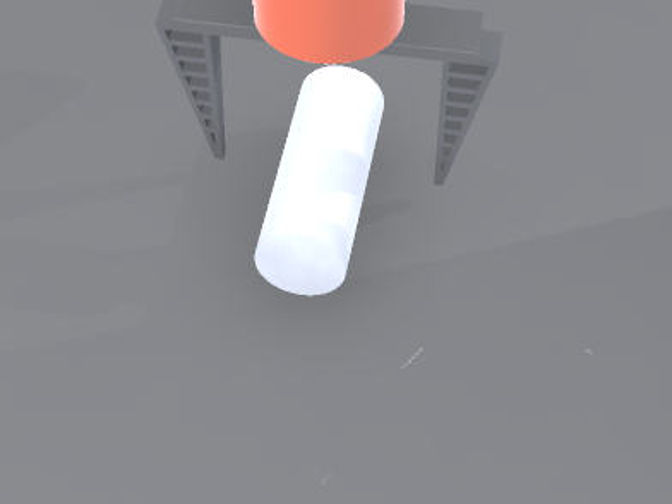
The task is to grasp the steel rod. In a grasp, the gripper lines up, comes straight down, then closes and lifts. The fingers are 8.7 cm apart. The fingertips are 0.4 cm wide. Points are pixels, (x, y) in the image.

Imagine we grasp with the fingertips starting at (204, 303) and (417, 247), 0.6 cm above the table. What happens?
It slips out as the fingers close.
